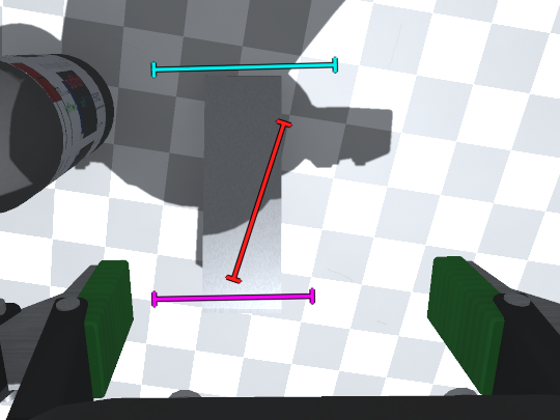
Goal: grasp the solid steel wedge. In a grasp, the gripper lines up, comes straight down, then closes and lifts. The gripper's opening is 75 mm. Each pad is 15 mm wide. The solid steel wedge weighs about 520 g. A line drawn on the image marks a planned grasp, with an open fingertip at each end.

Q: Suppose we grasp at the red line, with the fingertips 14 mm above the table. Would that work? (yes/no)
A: no
